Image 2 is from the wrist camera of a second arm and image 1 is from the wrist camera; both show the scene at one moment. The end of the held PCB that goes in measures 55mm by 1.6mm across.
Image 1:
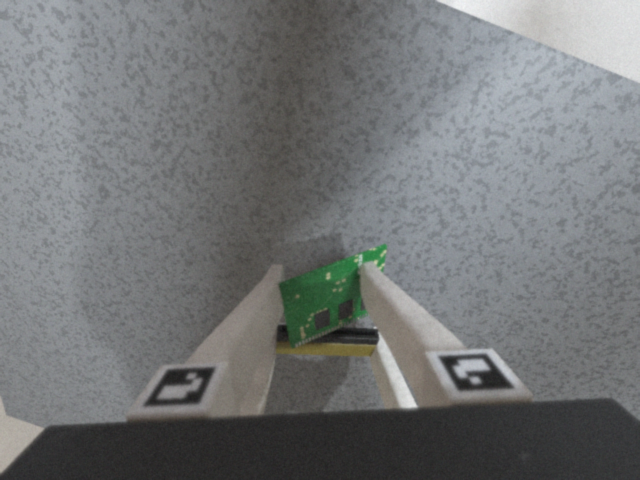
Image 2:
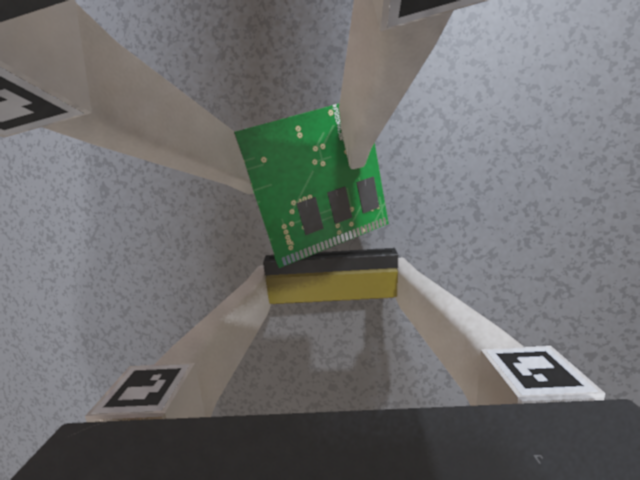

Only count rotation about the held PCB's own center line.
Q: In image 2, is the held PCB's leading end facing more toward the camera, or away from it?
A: Away
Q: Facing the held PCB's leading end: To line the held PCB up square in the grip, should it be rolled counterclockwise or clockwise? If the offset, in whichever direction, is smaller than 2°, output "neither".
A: Counterclockwise
